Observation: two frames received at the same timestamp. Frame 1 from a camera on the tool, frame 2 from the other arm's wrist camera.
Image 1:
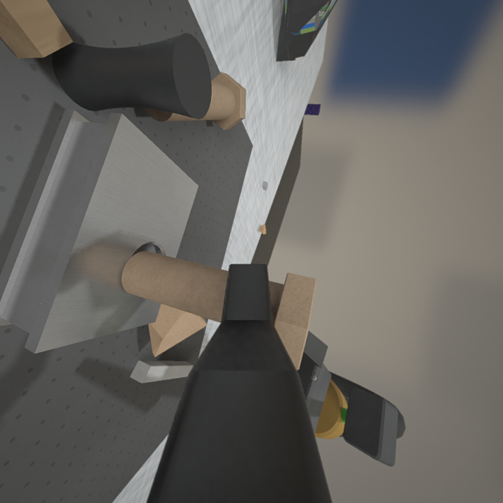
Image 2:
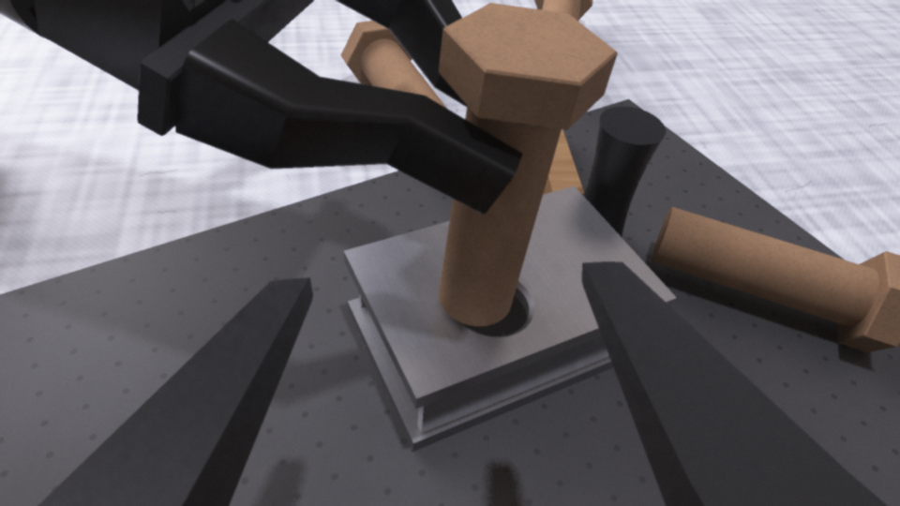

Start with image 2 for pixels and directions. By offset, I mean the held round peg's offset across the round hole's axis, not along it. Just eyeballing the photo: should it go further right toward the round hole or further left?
It should go further right.

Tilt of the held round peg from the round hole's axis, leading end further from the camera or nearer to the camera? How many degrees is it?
Nearer, 1.9°

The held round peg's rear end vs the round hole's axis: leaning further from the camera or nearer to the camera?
Further

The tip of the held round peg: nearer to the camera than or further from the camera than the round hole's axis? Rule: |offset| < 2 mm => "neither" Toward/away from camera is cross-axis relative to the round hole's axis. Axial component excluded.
neither

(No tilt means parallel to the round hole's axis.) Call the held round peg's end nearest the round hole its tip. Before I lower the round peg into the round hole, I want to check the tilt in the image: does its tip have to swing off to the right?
Yes
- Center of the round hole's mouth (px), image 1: (148, 264)
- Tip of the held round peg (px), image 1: (141, 272)
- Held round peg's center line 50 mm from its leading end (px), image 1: (227, 296)
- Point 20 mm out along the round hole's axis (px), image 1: (179, 274)
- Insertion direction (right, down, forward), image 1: [-0.93, -0.24, 0.27]
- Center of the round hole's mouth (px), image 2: (493, 303)
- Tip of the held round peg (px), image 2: (475, 297)
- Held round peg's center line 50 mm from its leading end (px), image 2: (502, 171)
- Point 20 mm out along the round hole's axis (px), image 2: (501, 260)
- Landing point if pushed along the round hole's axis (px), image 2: (474, 298)
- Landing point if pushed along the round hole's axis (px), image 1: (140, 272)

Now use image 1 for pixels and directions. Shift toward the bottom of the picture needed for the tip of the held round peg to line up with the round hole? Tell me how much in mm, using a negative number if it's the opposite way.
-5.0

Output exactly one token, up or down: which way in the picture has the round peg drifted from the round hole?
down
